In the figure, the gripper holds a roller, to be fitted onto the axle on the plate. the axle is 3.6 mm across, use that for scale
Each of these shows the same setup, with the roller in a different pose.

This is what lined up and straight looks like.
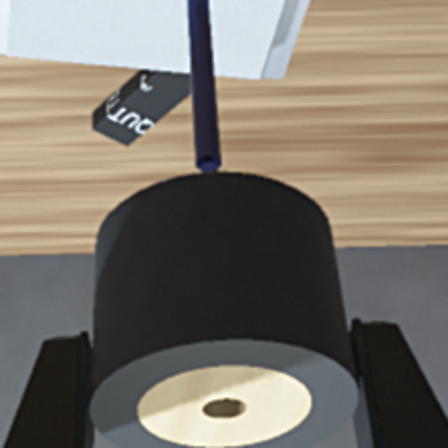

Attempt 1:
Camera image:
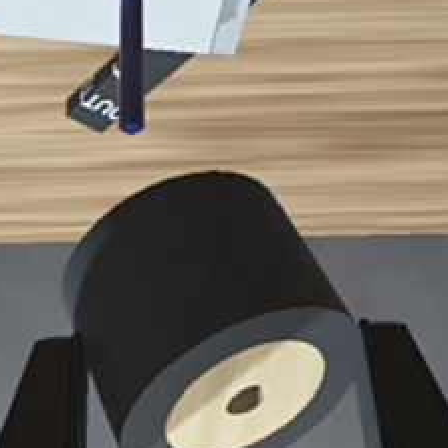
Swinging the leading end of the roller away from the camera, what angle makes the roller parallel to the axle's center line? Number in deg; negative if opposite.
-6
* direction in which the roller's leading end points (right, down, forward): [-0.39, -0.58, 0.72]

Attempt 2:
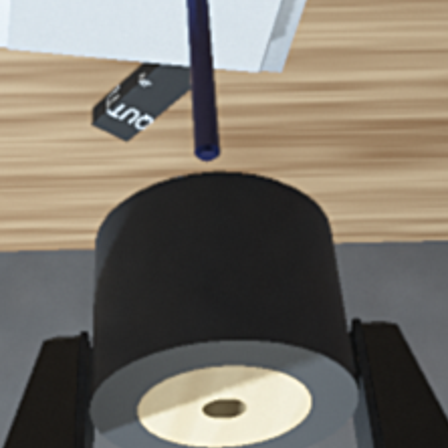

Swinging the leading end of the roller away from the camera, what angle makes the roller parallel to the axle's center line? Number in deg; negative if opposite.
0
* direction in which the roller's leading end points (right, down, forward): [-0.05, -0.70, 0.71]

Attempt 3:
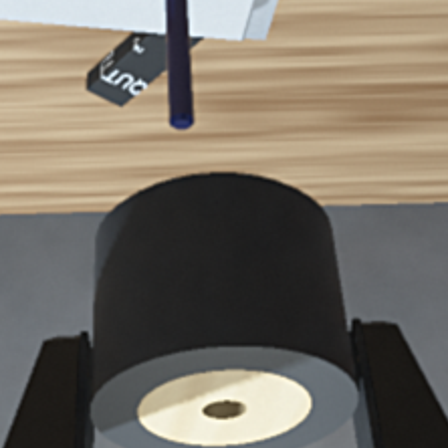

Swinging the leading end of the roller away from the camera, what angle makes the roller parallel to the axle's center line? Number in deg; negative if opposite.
0
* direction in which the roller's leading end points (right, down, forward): [-0.05, -0.73, 0.69]
